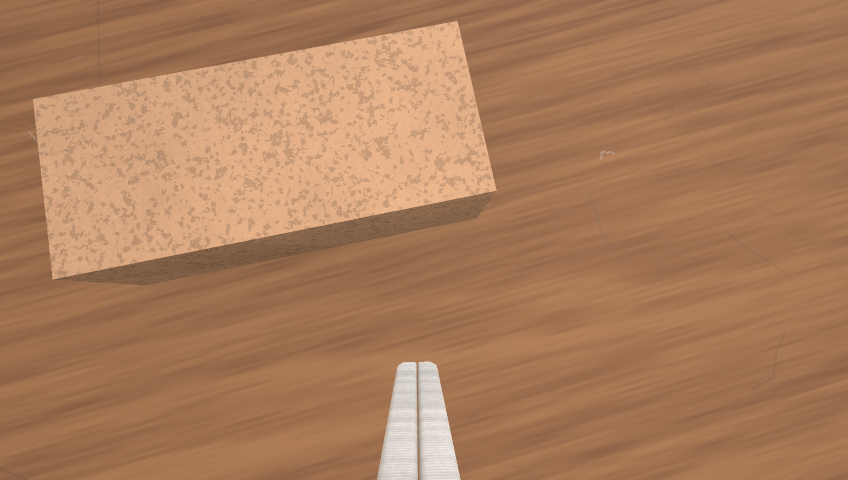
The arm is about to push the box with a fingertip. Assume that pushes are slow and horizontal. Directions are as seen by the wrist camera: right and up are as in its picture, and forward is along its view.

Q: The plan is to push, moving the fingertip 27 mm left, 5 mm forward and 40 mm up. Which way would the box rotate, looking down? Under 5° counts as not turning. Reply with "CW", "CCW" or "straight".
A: straight

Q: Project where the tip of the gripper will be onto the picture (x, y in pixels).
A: [291, 185]

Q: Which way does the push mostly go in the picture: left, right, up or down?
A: up
